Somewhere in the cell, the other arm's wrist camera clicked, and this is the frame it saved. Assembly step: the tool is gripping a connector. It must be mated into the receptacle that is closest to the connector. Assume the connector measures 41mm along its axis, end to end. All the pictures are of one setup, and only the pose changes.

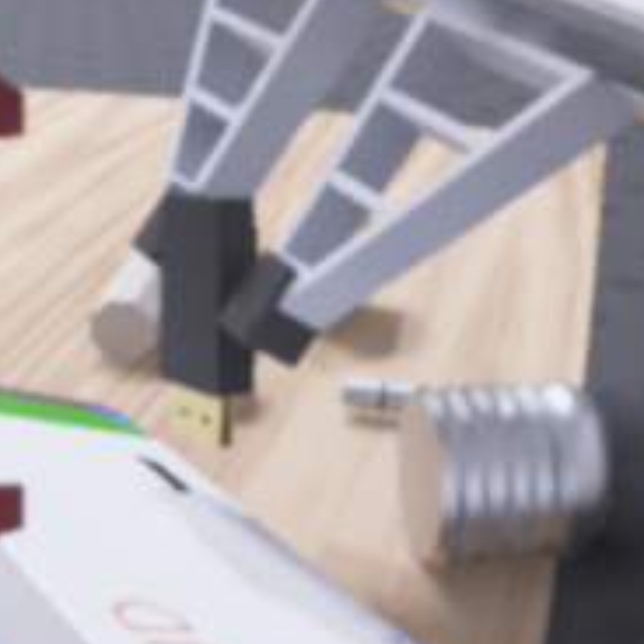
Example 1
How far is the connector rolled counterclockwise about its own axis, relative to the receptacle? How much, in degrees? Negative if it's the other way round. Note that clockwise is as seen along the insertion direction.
-1
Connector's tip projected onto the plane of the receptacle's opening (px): (185,488)
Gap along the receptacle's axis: 9.6 mm

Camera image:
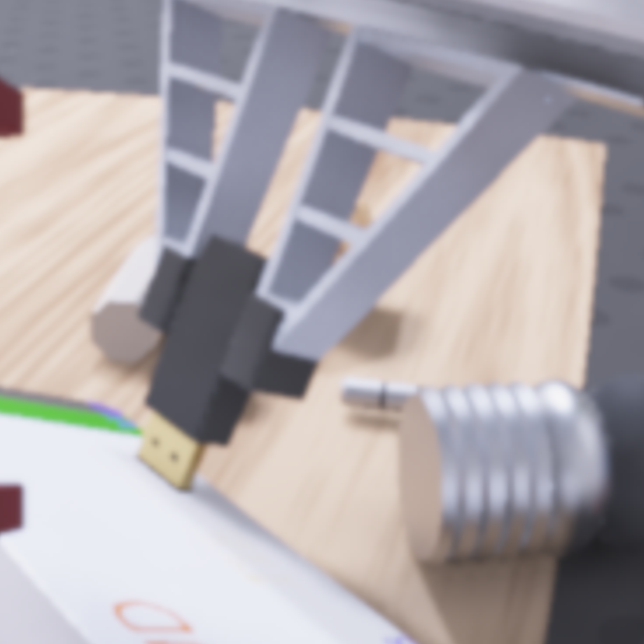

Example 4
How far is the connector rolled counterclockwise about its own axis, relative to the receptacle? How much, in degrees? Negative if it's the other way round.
0

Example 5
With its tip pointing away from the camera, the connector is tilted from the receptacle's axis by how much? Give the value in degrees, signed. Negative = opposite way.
0
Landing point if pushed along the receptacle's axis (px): (165,474)
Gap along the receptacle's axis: 0.3 mm

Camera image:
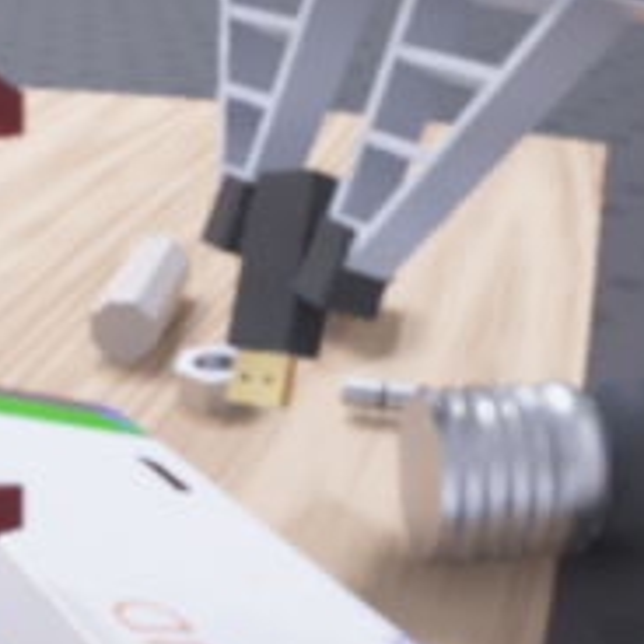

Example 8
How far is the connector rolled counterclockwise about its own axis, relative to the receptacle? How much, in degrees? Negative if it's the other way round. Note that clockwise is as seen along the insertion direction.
-3

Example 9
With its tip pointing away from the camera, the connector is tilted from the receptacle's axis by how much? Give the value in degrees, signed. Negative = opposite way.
-14
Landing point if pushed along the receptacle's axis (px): (226,491)
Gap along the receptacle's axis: 16.9 mm

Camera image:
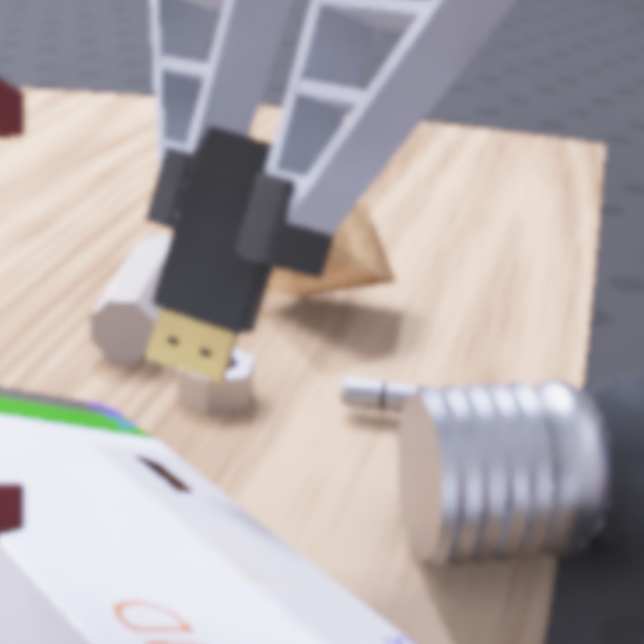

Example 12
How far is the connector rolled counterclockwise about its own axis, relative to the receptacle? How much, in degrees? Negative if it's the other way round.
32

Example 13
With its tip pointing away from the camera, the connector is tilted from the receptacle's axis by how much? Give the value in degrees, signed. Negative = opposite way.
-2
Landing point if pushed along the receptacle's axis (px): (149,465)
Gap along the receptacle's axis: 18.3 mm

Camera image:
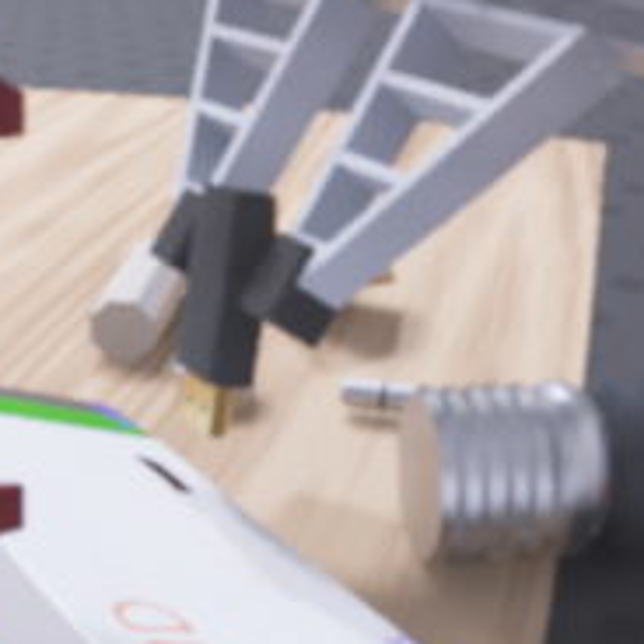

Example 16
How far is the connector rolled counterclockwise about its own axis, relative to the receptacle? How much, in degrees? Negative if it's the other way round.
-16
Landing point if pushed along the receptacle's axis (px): (183,482)
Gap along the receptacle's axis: 10.5 mm

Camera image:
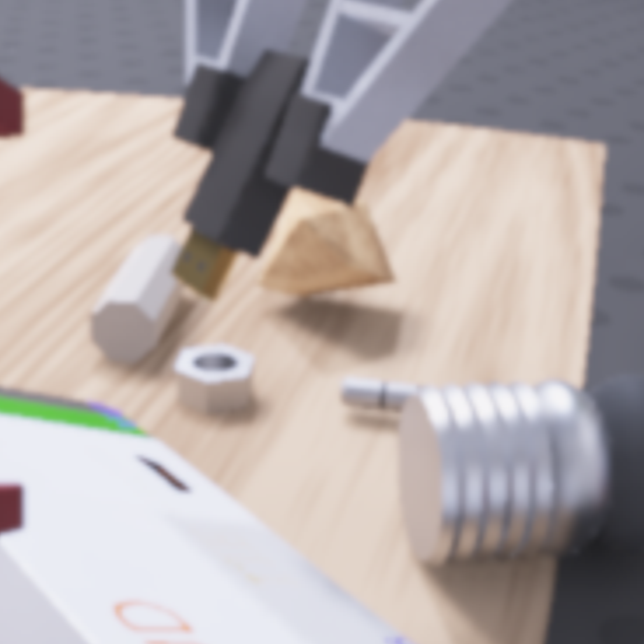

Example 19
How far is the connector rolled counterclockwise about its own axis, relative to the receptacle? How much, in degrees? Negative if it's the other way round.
-13

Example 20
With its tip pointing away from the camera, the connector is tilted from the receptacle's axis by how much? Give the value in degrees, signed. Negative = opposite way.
-2
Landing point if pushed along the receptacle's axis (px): (126,468)
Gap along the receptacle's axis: 32.7 mm

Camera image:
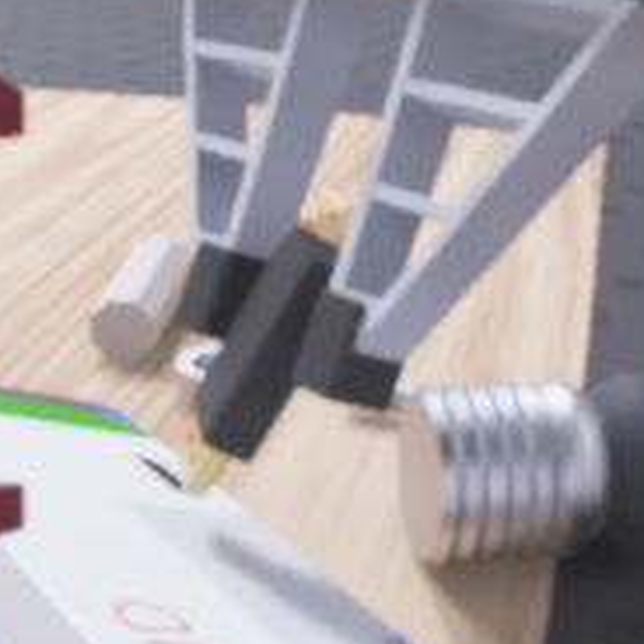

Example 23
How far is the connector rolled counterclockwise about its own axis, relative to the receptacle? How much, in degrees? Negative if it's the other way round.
-26

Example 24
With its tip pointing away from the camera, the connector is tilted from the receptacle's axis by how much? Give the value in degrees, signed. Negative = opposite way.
9
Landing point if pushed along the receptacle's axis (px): (174,518)
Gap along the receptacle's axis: 7.5 mm
